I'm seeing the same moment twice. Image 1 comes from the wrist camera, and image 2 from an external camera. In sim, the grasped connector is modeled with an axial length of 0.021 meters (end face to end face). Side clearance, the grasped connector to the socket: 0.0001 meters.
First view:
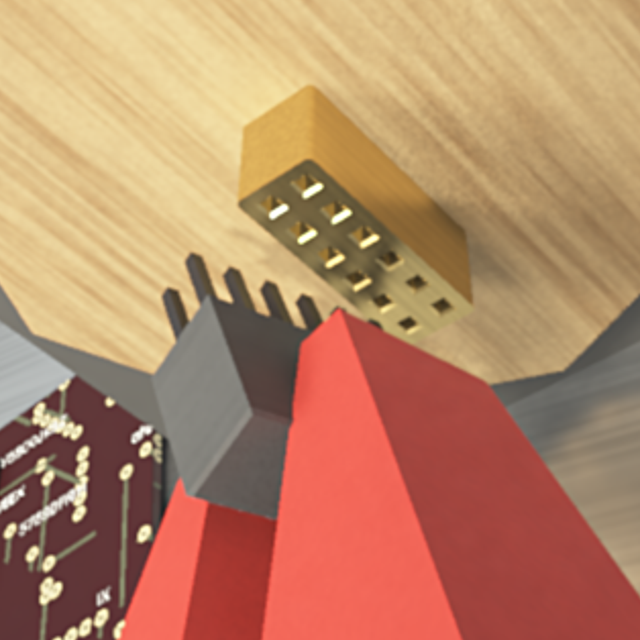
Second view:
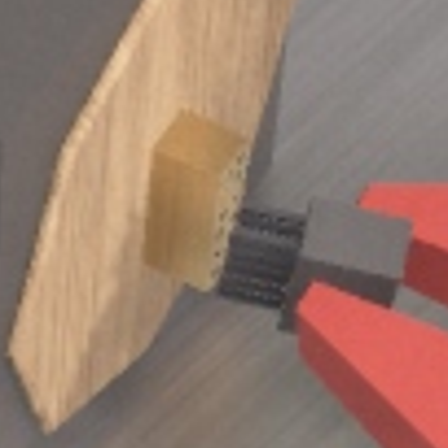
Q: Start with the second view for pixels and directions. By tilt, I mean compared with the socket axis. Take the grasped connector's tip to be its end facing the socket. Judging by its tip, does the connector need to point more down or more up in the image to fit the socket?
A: up
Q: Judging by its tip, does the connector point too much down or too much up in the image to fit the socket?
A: down
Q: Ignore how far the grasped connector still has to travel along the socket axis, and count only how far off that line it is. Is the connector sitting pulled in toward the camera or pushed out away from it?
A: Pulled in toward the camera, 6 mm.
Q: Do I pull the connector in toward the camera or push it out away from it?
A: Push it out away from the camera, 6 mm.
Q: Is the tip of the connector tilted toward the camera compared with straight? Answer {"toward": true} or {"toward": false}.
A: {"toward": true}
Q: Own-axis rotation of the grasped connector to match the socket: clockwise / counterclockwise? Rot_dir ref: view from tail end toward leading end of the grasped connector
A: Clockwise
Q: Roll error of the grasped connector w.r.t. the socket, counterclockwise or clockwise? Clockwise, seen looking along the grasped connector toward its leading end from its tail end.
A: Counterclockwise
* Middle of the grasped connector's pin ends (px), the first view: (274, 309)
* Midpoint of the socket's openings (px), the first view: (359, 258)
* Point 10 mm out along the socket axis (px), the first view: (361, 352)
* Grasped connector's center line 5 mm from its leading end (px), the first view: (290, 348)
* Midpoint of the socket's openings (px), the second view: (228, 215)
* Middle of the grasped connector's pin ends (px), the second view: (227, 249)
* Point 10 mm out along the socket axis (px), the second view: (300, 247)
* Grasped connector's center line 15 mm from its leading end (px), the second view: (348, 277)
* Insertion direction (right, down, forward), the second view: [-0.86, -0.43, 0.27]
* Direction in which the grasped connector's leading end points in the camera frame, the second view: [-0.97, -0.23, 0.04]
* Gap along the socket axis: 3 mm
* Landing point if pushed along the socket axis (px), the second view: (203, 238)
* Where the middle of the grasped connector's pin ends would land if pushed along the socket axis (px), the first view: (275, 279)
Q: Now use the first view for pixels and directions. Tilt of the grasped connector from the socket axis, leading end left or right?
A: Left
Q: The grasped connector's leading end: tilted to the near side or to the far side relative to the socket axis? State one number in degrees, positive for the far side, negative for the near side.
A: 8
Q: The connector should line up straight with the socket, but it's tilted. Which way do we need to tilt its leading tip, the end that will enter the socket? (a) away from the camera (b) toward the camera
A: b
